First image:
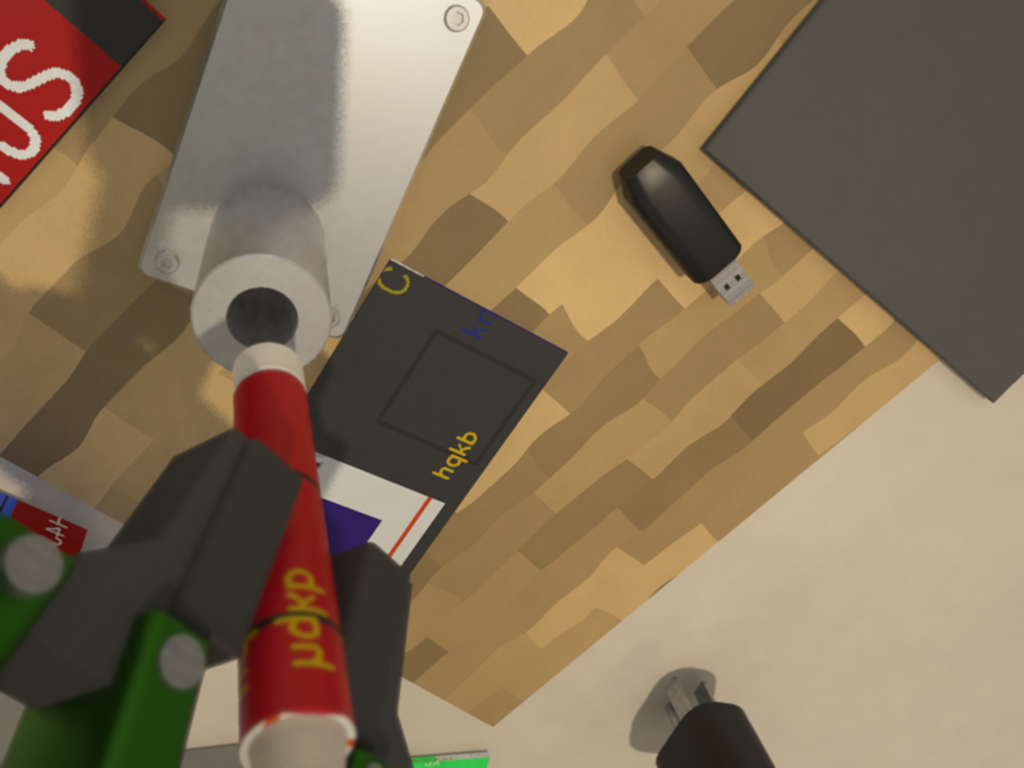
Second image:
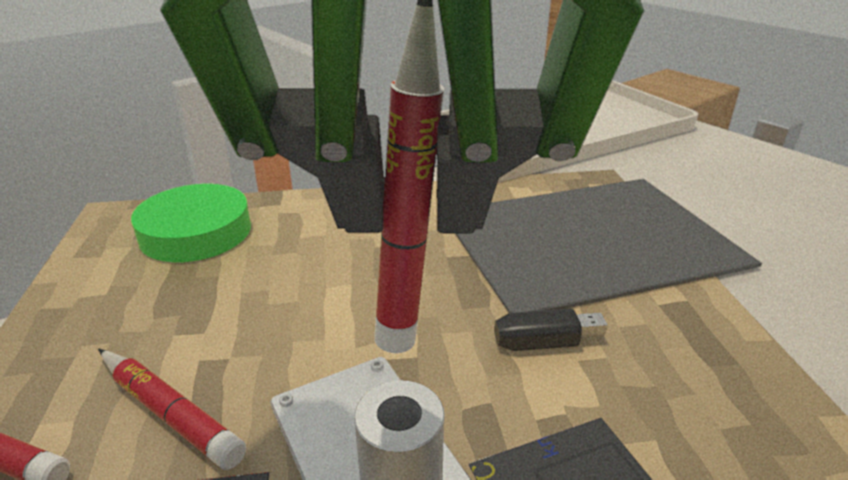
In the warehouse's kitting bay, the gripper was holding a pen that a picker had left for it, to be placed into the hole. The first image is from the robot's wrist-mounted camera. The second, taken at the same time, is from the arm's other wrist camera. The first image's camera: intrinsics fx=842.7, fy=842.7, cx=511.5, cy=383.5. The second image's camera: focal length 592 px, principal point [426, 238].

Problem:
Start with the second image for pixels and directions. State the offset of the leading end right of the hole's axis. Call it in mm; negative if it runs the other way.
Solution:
-0.6
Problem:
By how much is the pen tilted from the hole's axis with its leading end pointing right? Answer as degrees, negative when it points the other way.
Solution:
-5
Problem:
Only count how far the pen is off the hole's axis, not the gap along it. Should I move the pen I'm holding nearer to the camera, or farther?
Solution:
I should move it nearer.
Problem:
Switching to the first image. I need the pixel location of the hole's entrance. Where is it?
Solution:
[262, 319]
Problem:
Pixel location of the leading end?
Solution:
[268, 368]
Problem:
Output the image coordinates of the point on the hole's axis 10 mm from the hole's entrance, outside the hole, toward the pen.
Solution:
[260, 343]
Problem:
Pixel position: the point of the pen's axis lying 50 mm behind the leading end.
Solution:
[287, 610]
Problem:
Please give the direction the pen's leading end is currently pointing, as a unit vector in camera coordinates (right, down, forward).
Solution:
[-0.27, -0.54, 0.80]
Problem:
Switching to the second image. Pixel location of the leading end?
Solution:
[394, 341]
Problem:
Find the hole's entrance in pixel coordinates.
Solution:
[399, 412]
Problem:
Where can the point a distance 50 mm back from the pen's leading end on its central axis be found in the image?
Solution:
[410, 164]
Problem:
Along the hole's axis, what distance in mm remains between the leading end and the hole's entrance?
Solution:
23.4 mm
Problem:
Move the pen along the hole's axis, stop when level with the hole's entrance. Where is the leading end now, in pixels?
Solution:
[397, 405]
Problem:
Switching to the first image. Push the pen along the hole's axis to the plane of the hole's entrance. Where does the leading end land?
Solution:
[271, 307]
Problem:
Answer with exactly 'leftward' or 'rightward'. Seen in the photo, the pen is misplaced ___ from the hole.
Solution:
rightward
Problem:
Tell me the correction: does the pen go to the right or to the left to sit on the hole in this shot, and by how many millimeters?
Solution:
To the left, 1.3 millimeters
